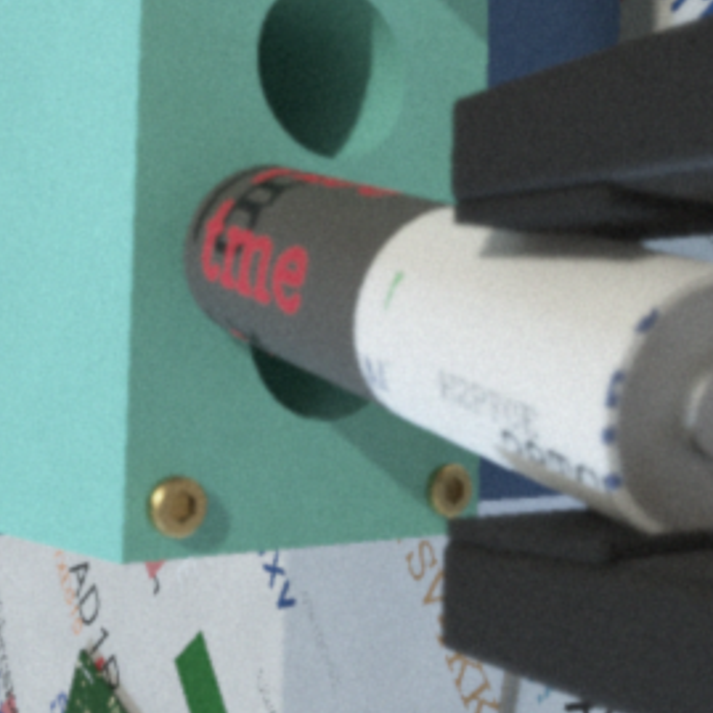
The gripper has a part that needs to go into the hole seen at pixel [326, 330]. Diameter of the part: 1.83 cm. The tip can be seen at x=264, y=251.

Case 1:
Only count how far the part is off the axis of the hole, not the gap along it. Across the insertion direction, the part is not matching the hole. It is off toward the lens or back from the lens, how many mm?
Toward the lens, 10.1 mm.
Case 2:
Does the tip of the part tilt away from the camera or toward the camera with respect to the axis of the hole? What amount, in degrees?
Away, 7 degrees
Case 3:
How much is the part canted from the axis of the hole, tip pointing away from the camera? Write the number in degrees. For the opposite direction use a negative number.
+7
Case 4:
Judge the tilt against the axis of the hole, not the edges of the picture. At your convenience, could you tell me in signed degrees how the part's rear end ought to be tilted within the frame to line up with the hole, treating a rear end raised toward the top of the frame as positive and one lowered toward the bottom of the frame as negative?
+12°
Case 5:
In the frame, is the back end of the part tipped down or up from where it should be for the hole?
down
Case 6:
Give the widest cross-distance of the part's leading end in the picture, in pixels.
175 px
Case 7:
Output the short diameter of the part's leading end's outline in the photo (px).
157 px
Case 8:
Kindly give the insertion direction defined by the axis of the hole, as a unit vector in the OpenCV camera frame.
[-0.68, 0.03, 0.74]
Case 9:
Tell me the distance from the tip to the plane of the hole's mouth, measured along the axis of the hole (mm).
4.0 mm
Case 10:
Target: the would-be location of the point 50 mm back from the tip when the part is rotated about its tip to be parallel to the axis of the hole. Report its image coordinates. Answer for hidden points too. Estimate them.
x=626, y=213
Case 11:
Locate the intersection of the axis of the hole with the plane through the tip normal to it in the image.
x=348, y=329
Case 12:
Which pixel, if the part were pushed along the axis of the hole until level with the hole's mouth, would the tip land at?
x=244, y=253
